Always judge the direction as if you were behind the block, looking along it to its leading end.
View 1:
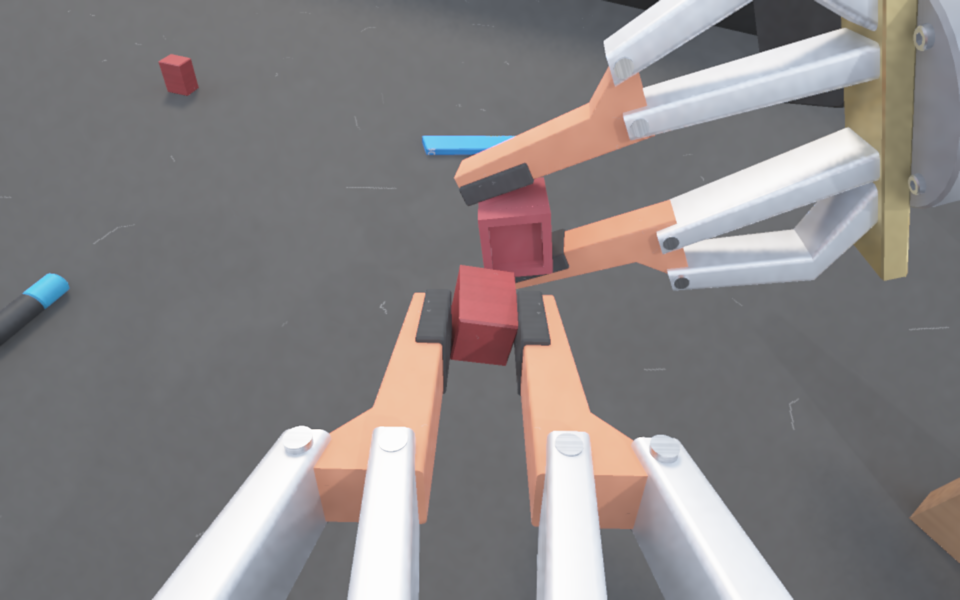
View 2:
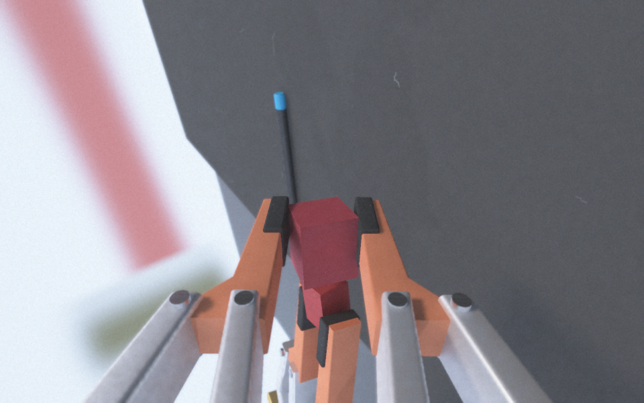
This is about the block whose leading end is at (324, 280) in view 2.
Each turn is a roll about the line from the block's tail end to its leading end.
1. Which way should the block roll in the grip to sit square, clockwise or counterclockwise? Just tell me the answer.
counterclockwise
